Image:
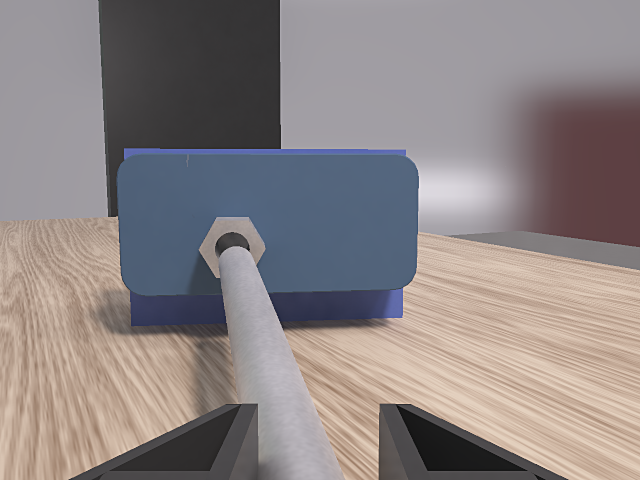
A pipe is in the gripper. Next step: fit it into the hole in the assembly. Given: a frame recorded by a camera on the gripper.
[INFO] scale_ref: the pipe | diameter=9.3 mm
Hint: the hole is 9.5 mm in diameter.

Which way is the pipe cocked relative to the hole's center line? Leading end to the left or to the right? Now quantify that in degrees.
4.0° left

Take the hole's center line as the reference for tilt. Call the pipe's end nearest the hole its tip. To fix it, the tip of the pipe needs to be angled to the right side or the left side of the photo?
It needs to be angled to the right side.

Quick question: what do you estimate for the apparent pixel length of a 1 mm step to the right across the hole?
3.7

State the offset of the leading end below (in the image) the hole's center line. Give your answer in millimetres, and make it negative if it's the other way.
+2.8

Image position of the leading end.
x=236, y=263

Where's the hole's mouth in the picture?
x=232, y=249

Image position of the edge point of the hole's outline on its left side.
x=214, y=249

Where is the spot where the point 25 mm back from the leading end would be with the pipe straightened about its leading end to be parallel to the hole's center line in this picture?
x=234, y=282

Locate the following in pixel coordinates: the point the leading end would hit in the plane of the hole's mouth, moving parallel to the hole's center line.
x=236, y=259

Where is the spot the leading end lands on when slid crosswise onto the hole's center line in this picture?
x=231, y=253

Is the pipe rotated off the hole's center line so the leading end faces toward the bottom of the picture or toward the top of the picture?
Up

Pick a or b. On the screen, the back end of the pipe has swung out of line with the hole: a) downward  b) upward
a

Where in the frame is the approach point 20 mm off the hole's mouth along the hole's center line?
x=231, y=261

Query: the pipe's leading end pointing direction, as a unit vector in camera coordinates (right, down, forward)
[-0.19, -0.18, 0.96]

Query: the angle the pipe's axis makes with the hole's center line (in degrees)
5.0
